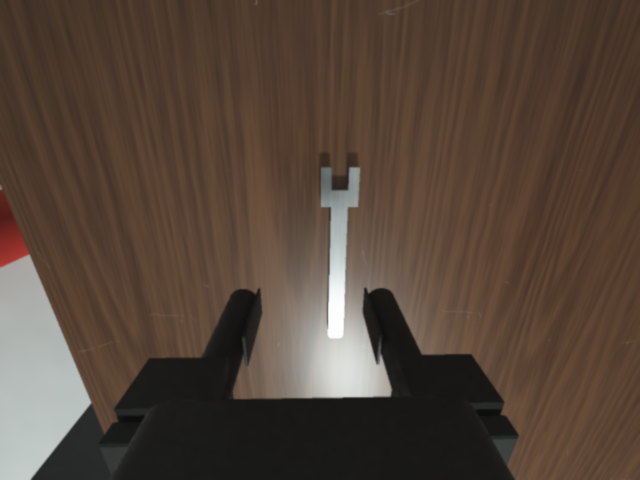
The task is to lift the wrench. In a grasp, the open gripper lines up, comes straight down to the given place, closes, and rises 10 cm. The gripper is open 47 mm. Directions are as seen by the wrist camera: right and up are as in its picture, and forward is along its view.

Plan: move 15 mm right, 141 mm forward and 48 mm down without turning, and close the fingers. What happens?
It's held firmly, and lifts cleanly.

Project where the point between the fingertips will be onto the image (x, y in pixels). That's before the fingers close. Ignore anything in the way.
[331, 318]
